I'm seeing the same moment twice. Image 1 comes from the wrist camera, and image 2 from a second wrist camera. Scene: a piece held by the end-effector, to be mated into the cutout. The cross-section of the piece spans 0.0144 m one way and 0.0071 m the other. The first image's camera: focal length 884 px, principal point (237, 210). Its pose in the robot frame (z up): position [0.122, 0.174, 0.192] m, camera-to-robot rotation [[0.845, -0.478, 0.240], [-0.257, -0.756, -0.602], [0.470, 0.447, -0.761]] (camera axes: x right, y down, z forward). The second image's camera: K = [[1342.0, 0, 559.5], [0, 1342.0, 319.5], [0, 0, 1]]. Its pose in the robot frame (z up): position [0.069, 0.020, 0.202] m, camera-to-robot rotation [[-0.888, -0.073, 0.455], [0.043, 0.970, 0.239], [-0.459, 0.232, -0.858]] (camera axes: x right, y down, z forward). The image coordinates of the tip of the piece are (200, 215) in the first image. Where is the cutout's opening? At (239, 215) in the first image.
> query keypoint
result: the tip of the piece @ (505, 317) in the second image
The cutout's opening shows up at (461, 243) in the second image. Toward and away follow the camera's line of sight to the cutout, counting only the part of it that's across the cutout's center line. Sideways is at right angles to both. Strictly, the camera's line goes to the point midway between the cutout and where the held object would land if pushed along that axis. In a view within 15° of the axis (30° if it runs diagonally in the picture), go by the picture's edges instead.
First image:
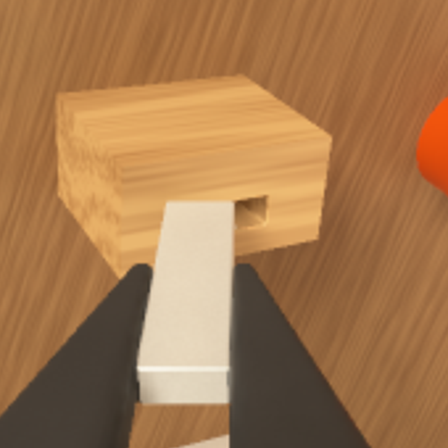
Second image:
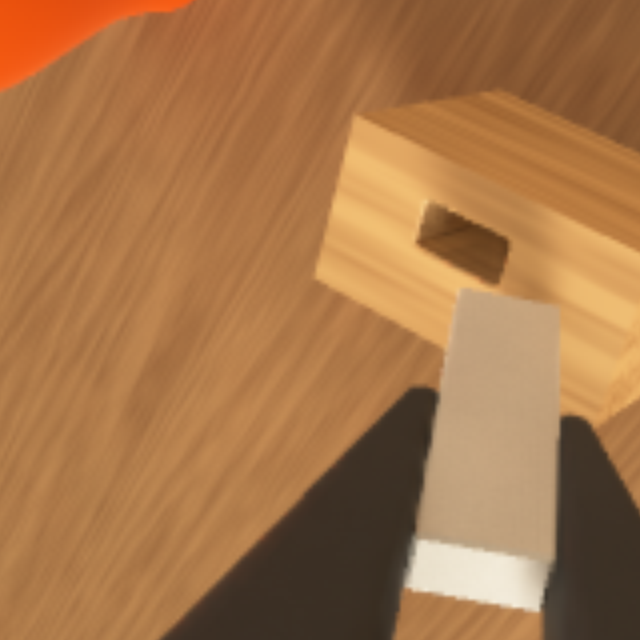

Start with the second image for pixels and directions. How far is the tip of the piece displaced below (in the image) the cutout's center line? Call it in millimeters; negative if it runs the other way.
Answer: 12.0
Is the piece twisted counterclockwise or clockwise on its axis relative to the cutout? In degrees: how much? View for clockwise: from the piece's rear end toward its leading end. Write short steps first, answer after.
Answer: Across its leading end, its midline runs from (458, 308) to (552, 326)
Matched to the cutout, that would run from (459, 305) to (551, 330)
So it's rolled about 4° counterclockwise
So: 4° counterclockwise
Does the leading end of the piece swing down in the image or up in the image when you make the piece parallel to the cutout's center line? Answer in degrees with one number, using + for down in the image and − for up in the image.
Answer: 21
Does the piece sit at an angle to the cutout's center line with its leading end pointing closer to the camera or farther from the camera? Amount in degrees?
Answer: 20° farther
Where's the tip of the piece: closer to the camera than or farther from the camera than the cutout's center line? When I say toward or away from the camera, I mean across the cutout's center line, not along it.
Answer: Closer
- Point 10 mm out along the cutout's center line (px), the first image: (261, 236)
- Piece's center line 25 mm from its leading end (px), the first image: (194, 276)
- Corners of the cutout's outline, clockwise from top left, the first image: (210, 206), (269, 196), (266, 224), (208, 235)
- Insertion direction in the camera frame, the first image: [-0.47, -0.45, 0.76]
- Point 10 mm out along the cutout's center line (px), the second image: (422, 256)
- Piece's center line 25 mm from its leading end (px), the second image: (496, 408)
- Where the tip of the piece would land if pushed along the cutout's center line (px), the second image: (523, 309)
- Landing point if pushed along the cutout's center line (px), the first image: (190, 205)
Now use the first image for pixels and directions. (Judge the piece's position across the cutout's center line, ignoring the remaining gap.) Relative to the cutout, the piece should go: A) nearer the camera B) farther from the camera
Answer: B
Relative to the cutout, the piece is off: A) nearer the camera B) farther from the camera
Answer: A
